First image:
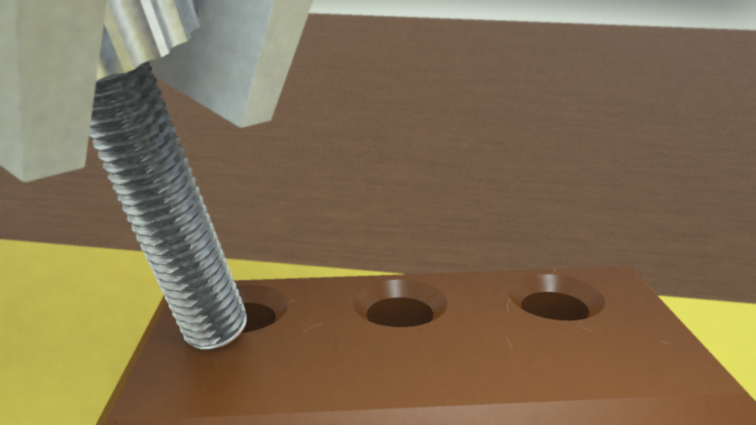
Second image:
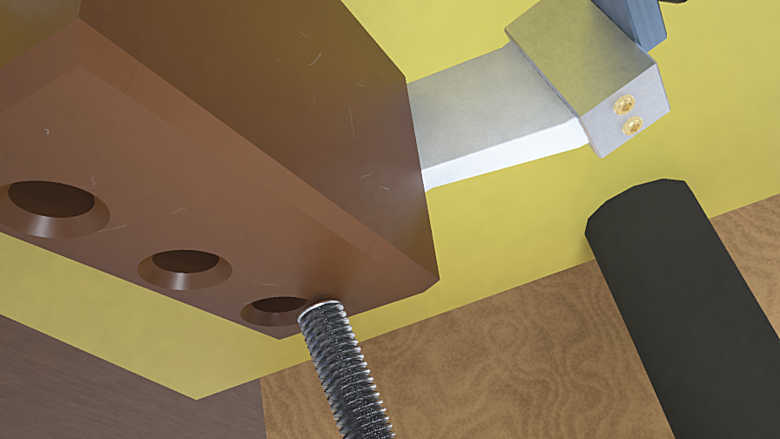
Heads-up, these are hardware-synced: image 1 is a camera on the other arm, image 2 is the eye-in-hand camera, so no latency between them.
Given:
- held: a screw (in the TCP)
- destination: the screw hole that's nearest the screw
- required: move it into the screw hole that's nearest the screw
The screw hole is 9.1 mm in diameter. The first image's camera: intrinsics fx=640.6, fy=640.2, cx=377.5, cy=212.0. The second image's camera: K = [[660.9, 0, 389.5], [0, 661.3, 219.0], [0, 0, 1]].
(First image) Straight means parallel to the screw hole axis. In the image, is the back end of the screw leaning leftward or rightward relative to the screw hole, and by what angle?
Leftward, 12°
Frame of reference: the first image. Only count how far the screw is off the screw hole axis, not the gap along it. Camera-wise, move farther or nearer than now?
Farther
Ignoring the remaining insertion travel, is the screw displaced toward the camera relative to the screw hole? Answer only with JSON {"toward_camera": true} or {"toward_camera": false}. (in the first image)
{"toward_camera": true}
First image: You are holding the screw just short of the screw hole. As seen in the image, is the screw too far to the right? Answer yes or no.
No
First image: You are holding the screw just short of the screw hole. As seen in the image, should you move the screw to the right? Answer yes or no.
Yes
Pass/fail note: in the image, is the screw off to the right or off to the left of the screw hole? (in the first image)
Off to the left
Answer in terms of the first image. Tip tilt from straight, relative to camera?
11° away from the camera.
